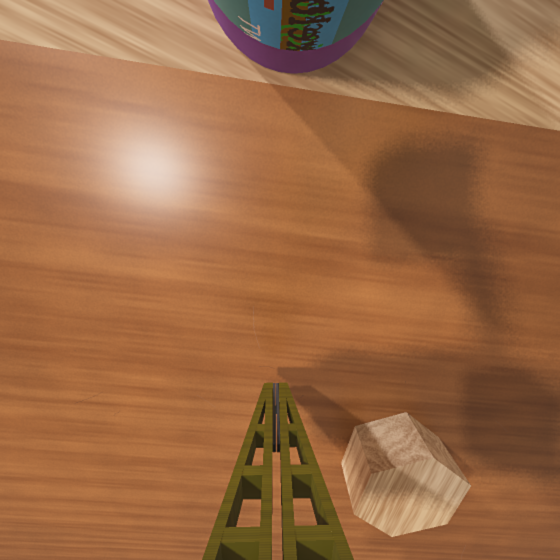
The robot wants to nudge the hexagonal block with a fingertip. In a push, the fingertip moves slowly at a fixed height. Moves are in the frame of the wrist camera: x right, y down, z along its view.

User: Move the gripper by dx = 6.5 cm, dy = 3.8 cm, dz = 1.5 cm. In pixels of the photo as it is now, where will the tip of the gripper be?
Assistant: (408, 451)

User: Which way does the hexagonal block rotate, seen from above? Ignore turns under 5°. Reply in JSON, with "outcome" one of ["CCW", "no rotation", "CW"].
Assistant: {"outcome": "CW"}

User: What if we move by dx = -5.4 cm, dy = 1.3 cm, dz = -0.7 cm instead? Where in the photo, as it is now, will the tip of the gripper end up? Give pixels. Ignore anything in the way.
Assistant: (143, 426)
